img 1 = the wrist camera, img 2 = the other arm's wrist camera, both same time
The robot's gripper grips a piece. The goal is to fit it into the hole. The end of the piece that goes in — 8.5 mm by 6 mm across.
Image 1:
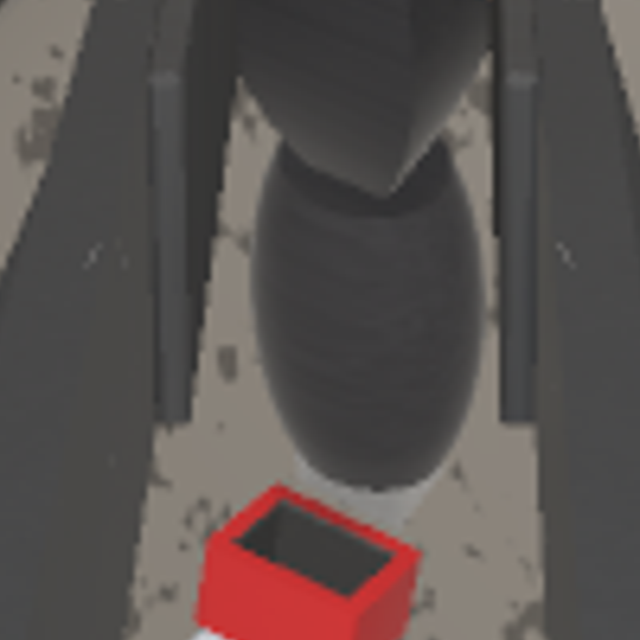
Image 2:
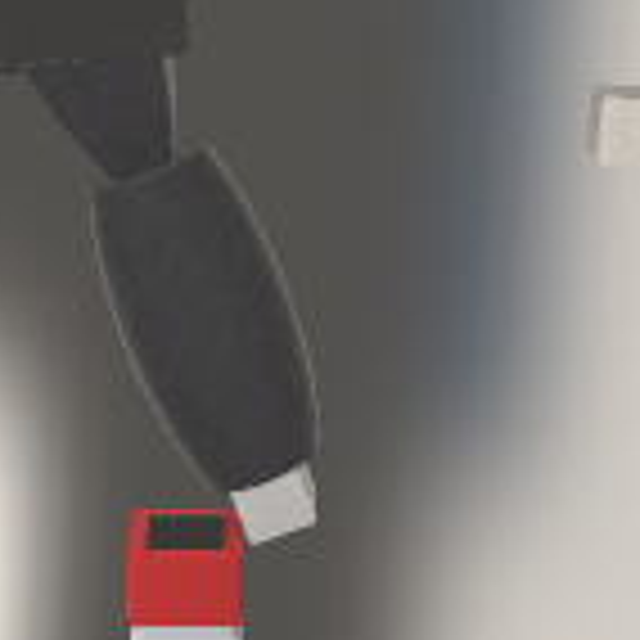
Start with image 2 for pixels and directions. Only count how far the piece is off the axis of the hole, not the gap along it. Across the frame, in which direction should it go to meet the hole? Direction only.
left
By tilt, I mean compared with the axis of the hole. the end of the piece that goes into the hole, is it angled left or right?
right
